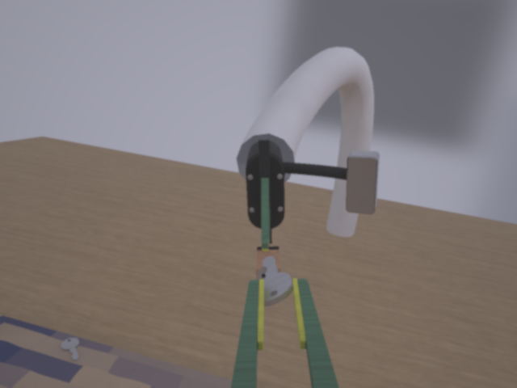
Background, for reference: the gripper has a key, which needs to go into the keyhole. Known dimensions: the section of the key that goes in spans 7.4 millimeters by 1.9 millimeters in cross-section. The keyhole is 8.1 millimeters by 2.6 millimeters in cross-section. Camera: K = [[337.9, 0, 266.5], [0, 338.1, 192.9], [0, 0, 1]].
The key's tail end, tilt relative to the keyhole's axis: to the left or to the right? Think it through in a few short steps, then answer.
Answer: Tip at [267, 258]
30 mm back along its center line: [273, 287]
If it were straight, that would be at [268, 290]
The difference has a component of 5.1 px to the right
At about 2.04 px/mm, that's 5.1 / 2.04 = 2.5 mm
Its tail end leans asin(2.5 / 30) = 5° that way, so its tip points to the left
Answer: right

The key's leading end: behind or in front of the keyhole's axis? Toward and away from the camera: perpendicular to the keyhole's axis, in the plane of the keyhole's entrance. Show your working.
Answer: Tip at [267, 258], keyhole at [268, 275]
Gap along the axis ≈ 0.3 mm
Pushed straight in, it lands at [267, 258]
Its miss has a component of 17.5 px toward the viewer
Scale that way ≈ 1.49 px/mm
Offset = 17.5 / 1.49 = 11.7 mm
Answer: in front

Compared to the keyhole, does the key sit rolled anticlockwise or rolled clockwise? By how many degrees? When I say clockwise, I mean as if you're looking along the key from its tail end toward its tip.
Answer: anticlockwise, 23°

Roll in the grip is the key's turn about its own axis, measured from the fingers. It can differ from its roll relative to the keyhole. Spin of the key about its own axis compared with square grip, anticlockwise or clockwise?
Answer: anticlockwise

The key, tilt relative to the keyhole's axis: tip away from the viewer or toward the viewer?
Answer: away
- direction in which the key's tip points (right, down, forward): [-0.09, -0.29, 0.95]
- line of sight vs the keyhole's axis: 34°
